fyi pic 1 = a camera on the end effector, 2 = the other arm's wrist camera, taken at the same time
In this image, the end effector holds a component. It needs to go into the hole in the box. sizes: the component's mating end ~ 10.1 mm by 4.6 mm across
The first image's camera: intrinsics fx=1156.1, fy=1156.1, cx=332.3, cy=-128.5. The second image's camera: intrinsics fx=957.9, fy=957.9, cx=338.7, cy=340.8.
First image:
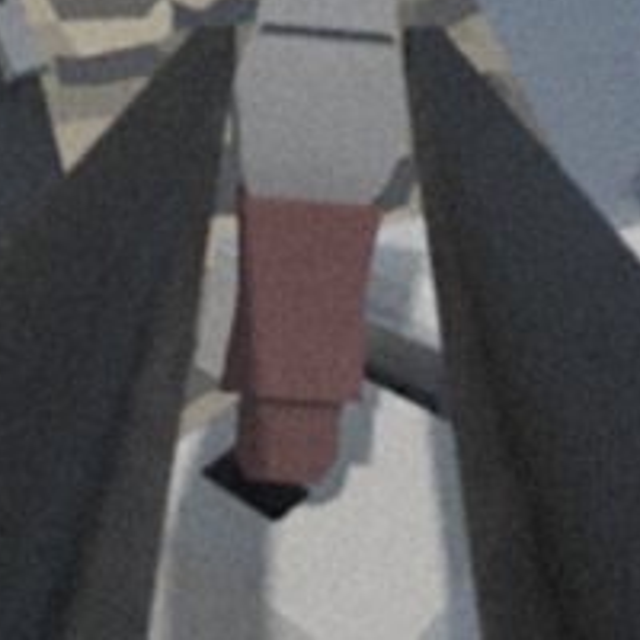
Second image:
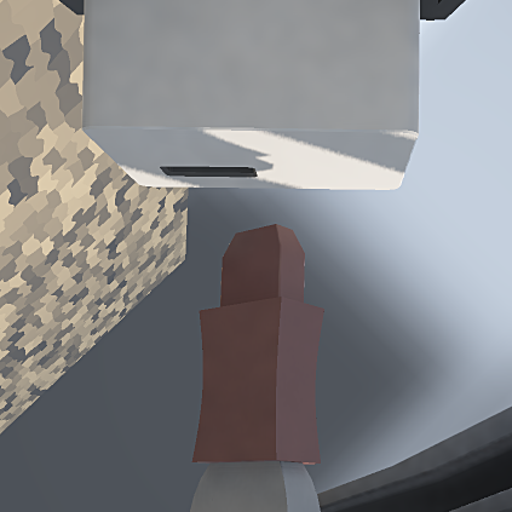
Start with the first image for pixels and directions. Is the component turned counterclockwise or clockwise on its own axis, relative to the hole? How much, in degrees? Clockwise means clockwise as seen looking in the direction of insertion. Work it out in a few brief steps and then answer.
Across its tip, its midline runs from (247, 468) to (318, 473)
Matched to the hole, that would run from (256, 455) to (310, 487)
So it's rolled about 39° counterclockwise
Answer: 39° counterclockwise
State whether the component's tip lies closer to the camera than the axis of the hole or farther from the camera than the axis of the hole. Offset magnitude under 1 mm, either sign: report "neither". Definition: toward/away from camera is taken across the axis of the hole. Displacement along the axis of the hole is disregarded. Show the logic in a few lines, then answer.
The first image: tip at (283, 471), hole at (255, 482)
The second image: tip at (264, 231), hole at (209, 171)
Let g be the gap along the axis, d the offset away from the first image's camera, and s the offset to the right in the first image
s ≈ 2.9 mm
In the first image it looks 0.8 mm out along the axis: 0.75 g + 0.66 d - 0.01 s = 0.8
In the second image it looks 7.1 mm out along the axis: 0.98 g - 0.13 d - 0.15 s = 7.1
Solving: g = 6.8 mm, d = -6.5 mm
Answer: Closer
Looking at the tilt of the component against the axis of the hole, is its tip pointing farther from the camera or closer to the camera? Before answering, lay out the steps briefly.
If it were straight, the component would be seen about 49° from end-on
It's seen about 56° from end-on
Its rear end leans 56 - 49 = 7° farther from the camera, so its tip points closer to the camera
Answer: Closer
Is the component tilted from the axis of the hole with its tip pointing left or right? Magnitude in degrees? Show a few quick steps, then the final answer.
Tip at (283, 471)
30 mm back along its center line: (311, 177)
If it were straight, that would be at (282, 193)
The difference has a component of 29.8 px right
At about 10.64 px/mm, that's 29.8 / 10.64 = 2.8 mm
Its rear end leans asin(2.8 / 30) = 5° that way, so its tip points left
Answer: 5° left
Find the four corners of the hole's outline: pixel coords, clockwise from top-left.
(202, 472), (235, 446), (308, 491), (276, 520)
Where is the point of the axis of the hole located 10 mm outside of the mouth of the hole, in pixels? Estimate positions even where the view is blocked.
(254, 399)
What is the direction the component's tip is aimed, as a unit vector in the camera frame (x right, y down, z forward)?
[-0.09, 0.99, 0.11]
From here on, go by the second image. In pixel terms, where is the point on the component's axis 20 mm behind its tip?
(258, 391)
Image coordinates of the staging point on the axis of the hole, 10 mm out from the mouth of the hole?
(208, 253)
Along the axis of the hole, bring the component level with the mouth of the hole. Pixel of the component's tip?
(264, 177)
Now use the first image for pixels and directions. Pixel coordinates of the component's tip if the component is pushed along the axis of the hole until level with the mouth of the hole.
(283, 529)
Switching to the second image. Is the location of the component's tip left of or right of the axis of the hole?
Right
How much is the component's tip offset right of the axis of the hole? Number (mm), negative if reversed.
+6.8
